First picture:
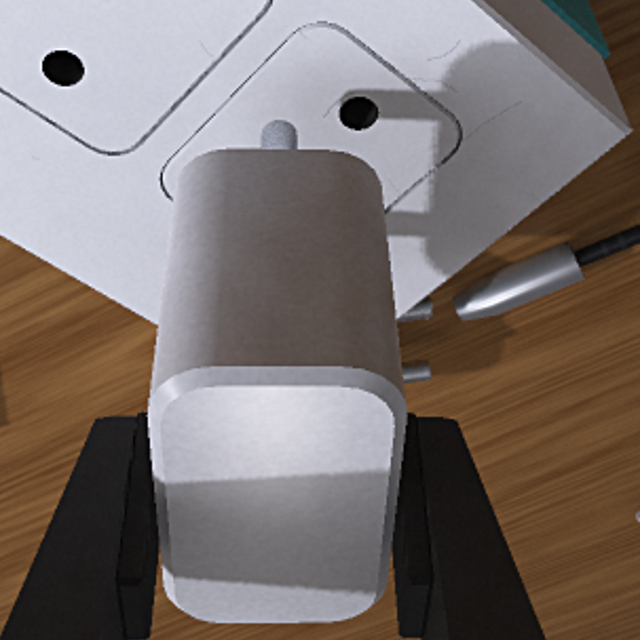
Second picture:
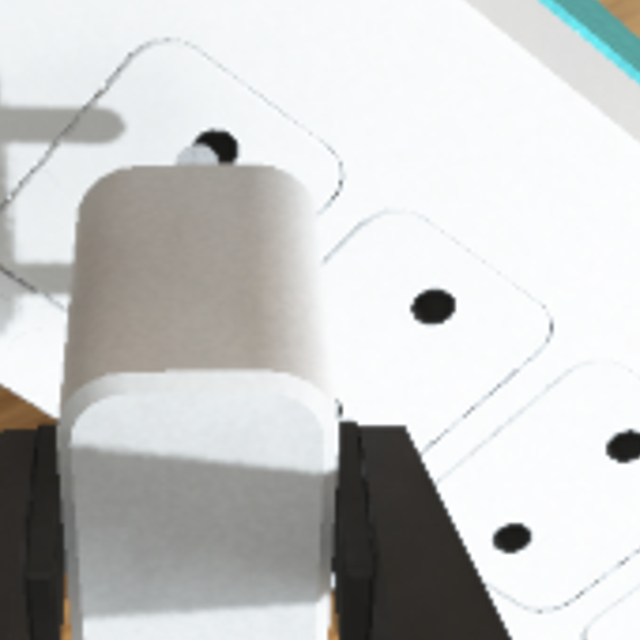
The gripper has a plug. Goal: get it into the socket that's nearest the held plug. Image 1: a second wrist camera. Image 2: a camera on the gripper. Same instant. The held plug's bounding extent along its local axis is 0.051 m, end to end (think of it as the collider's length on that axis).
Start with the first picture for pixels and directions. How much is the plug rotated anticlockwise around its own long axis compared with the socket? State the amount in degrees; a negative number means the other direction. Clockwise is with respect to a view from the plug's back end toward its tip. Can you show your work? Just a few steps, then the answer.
Across its tip, its midline runs from [262, 194] to [295, 194]
Matched to the socket, that would run from [266, 186] to [291, 203]
So it's rolled about 40° anticlockwise
=> 40

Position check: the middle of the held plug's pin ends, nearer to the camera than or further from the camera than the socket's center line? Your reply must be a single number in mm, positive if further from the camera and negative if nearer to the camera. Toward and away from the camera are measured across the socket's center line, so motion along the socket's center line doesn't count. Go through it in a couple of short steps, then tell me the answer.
The first picture: tip at [278, 194], socket at [309, 159]
The second picture: tip at [197, 240], socket at [159, 210]
Let g be the gap along the axis, d the offset away from the first picture's camera, and s the offset to the right in the first picture
s ≈ -4.1 mm
In the first picture it looks 4.4 mm out along the axis: 0.58 g + 0.82 d + 0.02 s = 4.4
In the second picture it looks 3.0 mm out along the axis: 0.52 g - 0.85 d + 0.06 s = 3.0
Solving: g = 7.0 mm, d = 0.5 mm
=> 0.5

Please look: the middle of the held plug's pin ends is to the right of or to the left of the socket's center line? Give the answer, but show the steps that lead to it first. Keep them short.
Tip at [278, 194], socket at [309, 159]
Gap along the axis ≈ 7.0 mm
Pushed straight in, it lands at [278, 162]
Its miss has a component of 31.0 px to the left
Scale that way ≈ 7.58 px/mm
Offset = 31.0 / 7.58 = 4.1 mm
=> Left
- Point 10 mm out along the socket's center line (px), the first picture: [311, 205]
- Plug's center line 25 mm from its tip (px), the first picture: [278, 329]
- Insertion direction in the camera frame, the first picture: [-0.04, -0.64, 0.76]
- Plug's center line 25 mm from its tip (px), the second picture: [197, 380]
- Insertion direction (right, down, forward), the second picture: [0.03, -0.64, 0.76]
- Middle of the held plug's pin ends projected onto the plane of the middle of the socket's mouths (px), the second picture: [197, 205]

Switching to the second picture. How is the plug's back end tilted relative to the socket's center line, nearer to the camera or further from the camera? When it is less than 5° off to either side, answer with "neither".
neither
